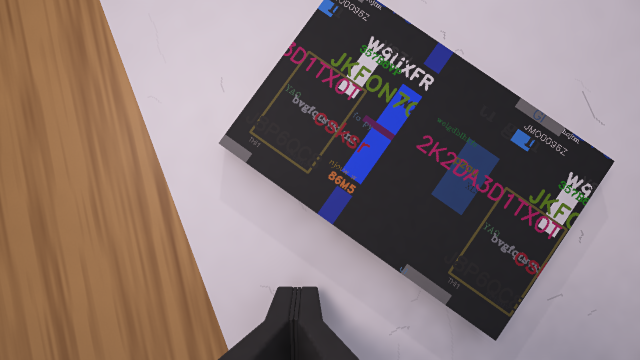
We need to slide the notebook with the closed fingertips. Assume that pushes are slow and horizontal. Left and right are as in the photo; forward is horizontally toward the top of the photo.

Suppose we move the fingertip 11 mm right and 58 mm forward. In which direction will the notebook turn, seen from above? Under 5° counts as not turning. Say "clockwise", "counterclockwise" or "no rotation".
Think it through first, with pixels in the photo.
The push goes from [297, 309] to [324, 168].
In the photo, it goes mostly up.
The center of mass is at [412, 154].
The push's line passes left of the center of mass.
Pushing up, left of the center of mass, turns it clockwise.
Answer: clockwise

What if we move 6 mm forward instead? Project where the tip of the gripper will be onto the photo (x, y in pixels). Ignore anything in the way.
[298, 294]

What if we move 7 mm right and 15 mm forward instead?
[314, 273]
